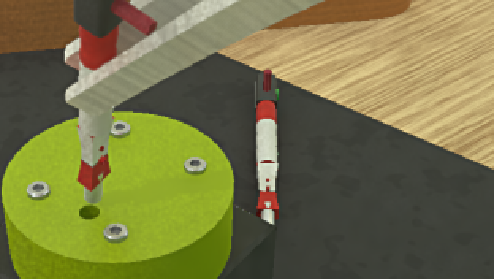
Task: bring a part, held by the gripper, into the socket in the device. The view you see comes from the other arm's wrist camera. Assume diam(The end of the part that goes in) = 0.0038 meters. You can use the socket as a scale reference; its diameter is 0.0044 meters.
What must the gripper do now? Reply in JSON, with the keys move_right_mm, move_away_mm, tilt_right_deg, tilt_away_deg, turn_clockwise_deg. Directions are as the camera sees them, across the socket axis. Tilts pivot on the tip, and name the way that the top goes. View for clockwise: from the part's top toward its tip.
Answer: {"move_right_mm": -1.0, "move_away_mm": -1.9, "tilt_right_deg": -3, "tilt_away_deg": 21, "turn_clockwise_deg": 0}
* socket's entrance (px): (89, 212)
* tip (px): (93, 196)
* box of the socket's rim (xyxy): [78, 205, 99, 219]
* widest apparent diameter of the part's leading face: 19 px
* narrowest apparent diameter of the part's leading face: 16 px
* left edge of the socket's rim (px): (78, 213)
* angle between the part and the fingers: 43°
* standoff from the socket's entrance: 2.7 mm
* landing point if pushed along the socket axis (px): (93, 205)
